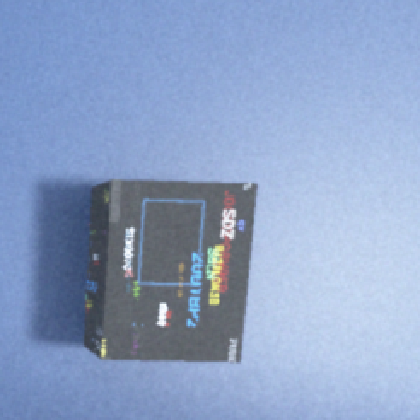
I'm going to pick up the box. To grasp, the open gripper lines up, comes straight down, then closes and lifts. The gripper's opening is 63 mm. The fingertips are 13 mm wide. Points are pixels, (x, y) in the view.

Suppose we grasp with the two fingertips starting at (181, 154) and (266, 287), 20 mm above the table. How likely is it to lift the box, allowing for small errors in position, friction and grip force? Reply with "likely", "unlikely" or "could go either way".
unlikely
